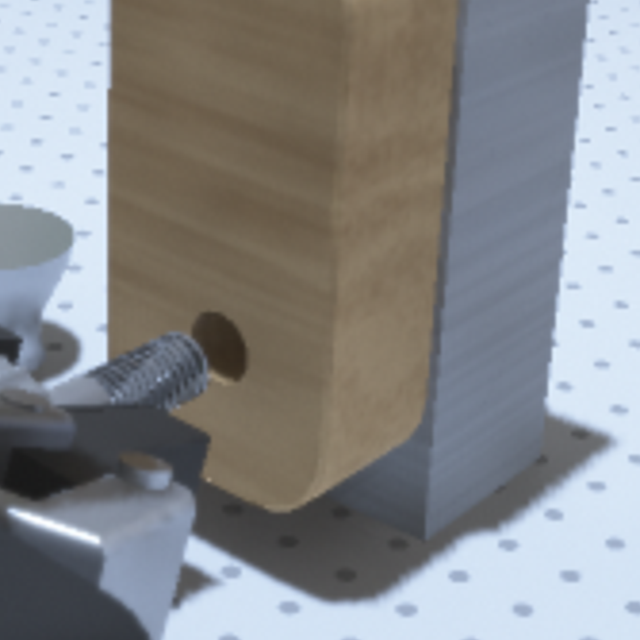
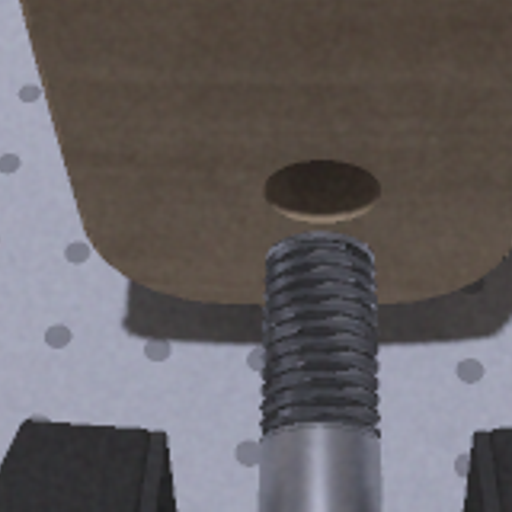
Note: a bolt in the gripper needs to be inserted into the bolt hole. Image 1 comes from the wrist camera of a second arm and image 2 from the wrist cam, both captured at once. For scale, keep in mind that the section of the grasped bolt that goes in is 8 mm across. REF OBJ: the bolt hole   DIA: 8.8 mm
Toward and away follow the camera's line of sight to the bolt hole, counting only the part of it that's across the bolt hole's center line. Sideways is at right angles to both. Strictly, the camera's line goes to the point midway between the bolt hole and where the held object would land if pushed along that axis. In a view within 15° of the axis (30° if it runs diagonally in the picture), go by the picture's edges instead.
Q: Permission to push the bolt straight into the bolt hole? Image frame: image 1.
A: Yes. It's lined up and straight, so guide it straight in.
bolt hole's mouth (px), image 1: (219, 347)
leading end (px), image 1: (185, 363)
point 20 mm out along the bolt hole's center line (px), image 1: (93, 408)
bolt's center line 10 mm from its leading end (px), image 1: (122, 394)
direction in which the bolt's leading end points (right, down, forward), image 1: [0.57, -0.16, 0.80]
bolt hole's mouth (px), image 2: (322, 192)
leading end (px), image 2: (320, 256)
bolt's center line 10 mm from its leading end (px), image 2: (320, 381)
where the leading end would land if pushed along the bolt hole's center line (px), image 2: (320, 192)
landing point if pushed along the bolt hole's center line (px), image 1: (218, 347)
